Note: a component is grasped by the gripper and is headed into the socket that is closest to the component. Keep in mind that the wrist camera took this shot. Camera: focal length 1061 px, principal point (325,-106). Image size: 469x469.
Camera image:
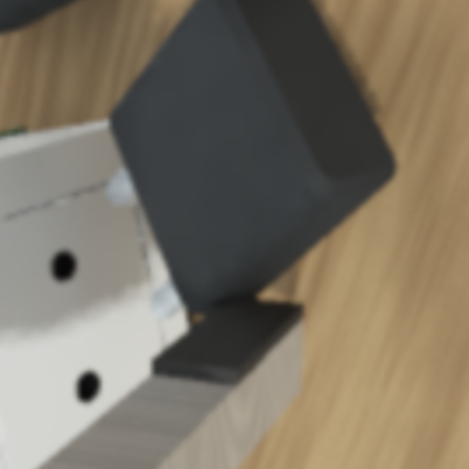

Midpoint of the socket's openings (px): (75,326)
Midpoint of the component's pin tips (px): (139,248)
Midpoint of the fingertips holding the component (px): (270,131)
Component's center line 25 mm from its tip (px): (209,173)
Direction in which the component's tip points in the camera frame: [-0.50, 0.63, 0.59]
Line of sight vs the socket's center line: 33.2°
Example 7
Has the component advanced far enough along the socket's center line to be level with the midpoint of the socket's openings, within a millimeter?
No
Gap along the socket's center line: 12.2 mm
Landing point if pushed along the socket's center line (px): (94,249)
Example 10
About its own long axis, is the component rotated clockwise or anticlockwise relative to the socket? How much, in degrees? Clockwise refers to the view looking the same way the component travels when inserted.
5.0° clockwise
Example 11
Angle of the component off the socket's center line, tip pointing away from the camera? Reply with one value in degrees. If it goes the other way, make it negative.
12.9
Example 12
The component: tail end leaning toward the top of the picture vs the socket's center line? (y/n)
Yes
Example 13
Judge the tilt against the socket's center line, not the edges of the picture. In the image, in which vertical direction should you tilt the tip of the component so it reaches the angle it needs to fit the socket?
Up
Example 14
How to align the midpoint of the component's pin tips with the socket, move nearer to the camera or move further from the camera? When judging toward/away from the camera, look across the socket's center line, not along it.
Nearer
